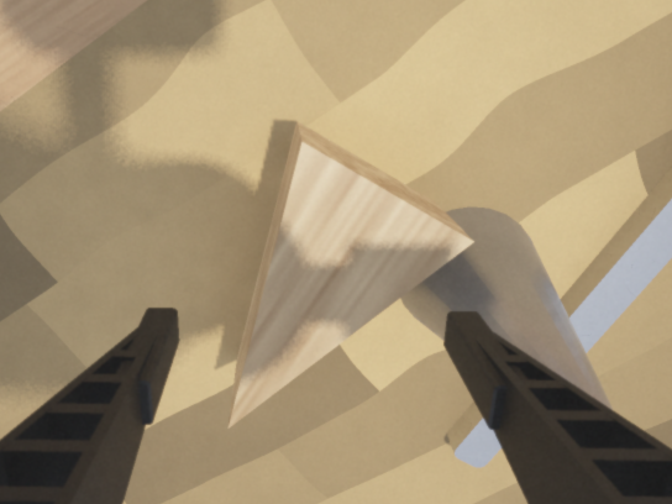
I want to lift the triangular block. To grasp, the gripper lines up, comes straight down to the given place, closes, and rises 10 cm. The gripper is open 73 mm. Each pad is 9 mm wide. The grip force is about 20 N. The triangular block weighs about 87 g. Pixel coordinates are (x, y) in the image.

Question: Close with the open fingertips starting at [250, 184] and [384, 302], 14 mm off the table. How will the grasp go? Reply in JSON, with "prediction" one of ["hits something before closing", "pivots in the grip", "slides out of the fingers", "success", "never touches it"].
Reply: {"prediction": "success"}
